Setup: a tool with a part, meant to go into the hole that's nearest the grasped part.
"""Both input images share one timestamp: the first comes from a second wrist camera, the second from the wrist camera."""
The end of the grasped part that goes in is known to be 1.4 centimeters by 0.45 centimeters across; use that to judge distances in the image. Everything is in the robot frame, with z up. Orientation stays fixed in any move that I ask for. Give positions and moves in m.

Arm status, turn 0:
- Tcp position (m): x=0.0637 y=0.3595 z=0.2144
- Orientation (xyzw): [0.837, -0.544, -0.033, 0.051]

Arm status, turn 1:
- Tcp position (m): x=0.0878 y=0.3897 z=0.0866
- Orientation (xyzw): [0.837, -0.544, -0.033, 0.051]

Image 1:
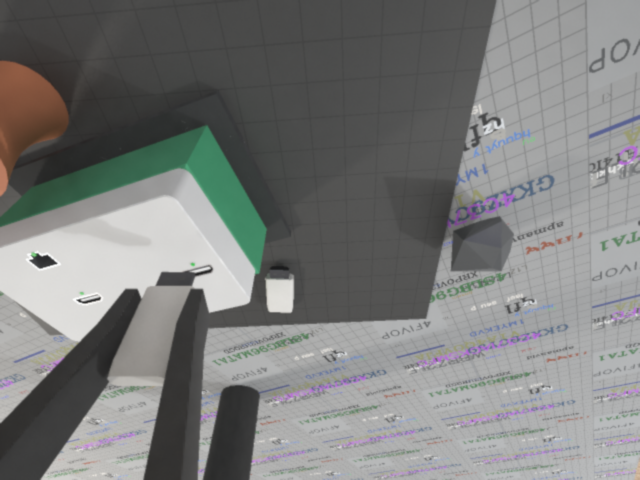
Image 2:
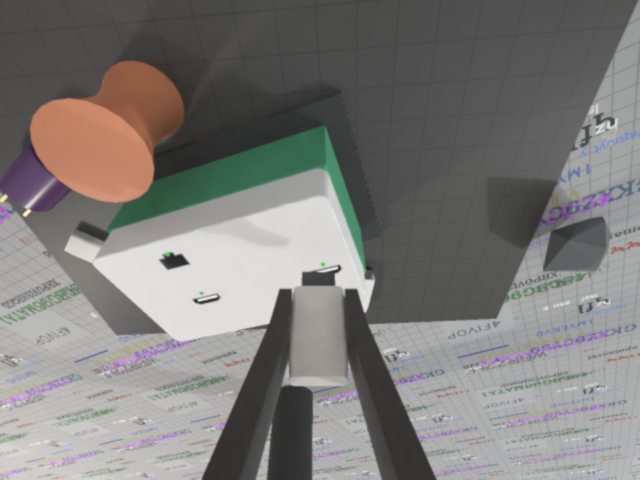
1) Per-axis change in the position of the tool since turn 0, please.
x=0.0241 y=0.0302 z=-0.1278
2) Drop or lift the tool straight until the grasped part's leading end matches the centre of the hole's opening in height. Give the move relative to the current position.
x=0.0000 y=0.0000 z=-0.0106
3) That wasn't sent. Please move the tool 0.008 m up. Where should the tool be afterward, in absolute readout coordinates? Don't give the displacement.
x=0.0878 y=0.3897 z=0.0946
